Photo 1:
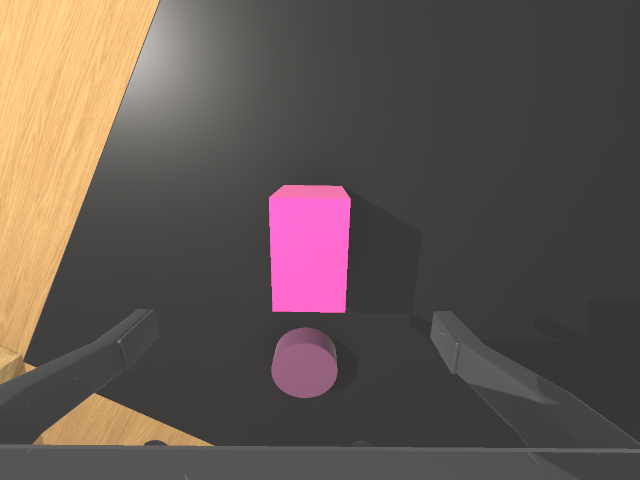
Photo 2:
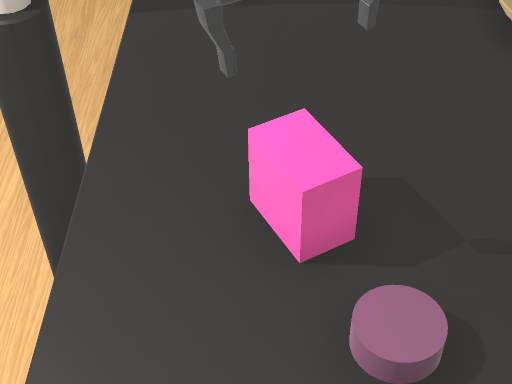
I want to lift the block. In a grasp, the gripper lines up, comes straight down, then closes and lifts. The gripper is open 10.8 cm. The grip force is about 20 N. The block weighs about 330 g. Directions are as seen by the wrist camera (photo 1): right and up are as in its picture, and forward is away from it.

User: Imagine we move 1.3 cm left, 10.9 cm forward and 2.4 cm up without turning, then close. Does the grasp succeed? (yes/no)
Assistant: yes
